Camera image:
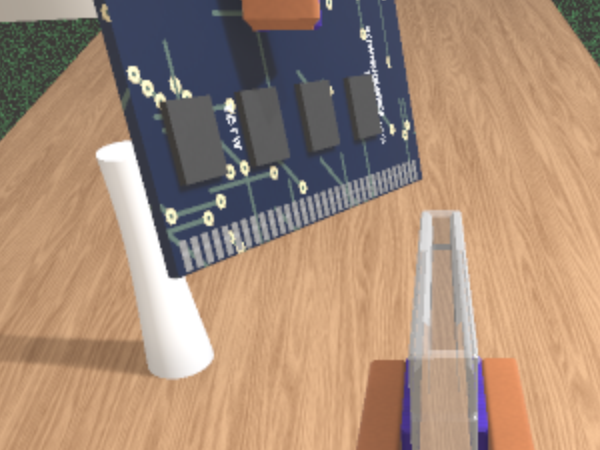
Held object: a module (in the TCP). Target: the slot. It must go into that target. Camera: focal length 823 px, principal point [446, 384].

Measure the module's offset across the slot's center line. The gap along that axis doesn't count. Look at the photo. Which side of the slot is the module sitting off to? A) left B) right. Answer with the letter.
A
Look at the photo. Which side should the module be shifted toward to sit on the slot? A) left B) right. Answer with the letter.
B
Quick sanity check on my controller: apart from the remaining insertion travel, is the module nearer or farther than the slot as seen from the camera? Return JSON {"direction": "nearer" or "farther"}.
{"direction": "farther"}
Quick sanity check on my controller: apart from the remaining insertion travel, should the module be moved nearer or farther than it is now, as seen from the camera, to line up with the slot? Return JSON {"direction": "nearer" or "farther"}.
{"direction": "nearer"}
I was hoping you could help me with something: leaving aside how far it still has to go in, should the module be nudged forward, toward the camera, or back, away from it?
forward
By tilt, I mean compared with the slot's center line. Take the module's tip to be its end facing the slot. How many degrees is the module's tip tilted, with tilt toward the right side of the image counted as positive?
7.4°
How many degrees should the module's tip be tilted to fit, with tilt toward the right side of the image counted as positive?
-7.4°
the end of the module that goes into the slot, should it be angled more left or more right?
left
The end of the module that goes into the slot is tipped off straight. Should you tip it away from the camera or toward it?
away
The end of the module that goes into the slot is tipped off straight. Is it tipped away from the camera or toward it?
toward
